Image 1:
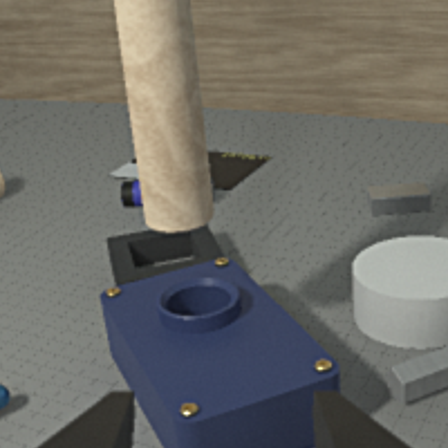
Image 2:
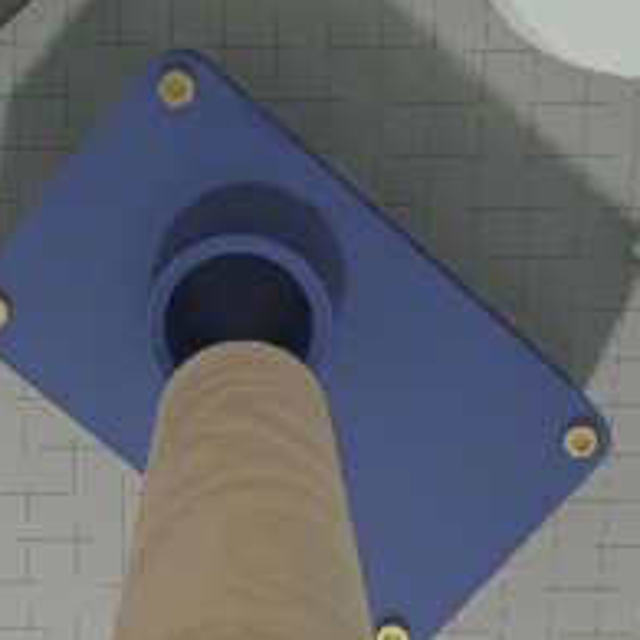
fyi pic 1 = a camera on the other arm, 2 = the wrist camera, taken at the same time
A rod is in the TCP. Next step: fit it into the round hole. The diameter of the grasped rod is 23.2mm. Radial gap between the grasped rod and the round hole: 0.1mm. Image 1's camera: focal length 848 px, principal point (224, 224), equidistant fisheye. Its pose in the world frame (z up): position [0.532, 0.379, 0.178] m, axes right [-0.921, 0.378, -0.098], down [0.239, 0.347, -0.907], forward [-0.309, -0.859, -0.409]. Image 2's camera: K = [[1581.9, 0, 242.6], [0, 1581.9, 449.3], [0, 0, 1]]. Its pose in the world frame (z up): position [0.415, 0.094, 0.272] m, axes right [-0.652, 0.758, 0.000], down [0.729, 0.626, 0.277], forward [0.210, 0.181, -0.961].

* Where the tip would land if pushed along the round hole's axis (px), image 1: (191, 304)
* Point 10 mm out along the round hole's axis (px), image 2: (238, 343)
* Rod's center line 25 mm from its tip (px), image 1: (171, 149)
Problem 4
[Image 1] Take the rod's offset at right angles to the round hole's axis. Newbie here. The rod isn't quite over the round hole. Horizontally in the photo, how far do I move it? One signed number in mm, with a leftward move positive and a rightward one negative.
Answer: -2.7 mm
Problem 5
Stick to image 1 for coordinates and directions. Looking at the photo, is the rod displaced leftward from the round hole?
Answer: Yes
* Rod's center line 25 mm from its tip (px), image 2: (243, 477)
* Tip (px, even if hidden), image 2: (243, 422)
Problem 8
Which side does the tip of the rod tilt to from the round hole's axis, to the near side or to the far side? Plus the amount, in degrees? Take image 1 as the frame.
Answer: 0 degrees
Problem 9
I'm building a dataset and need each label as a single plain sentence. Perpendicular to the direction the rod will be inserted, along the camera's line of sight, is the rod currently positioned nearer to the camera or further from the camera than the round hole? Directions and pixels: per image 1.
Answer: It is positioned nearer to the camera.
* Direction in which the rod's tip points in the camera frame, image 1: [0.10, 0.91, 0.41]
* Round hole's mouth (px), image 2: (238, 329)
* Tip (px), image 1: (180, 219)
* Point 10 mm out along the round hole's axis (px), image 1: (194, 271)
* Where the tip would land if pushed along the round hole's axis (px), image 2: (242, 367)
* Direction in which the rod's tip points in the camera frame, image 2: [0.00, -0.28, 0.96]
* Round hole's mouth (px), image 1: (197, 296)
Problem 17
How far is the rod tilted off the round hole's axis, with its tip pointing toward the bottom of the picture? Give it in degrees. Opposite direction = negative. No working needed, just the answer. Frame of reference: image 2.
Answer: 0
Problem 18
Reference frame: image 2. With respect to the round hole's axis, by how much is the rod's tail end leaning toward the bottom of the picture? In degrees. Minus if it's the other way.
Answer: 0
